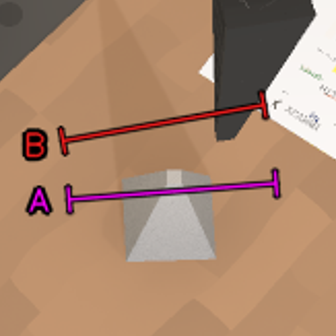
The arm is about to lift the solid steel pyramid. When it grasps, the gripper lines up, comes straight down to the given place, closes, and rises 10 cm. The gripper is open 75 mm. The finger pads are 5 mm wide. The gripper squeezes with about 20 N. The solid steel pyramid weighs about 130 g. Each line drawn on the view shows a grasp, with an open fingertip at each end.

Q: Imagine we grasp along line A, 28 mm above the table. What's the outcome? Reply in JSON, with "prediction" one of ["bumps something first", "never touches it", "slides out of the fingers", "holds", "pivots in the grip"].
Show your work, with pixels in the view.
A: Open fingertips: [69, 199] and [275, 183]
Way in: clear.
The fingers overlap it by 12 mm from their tips.
Width at the pads: 12 mm
Once gripped, the pads press on it about 20° from head-on.
Weight: about 130 g
Center of mass: [170, 206], 1 mm horizontally from the middle of where it's gripped
The pads can hold that.
Answer: {"prediction": "holds"}
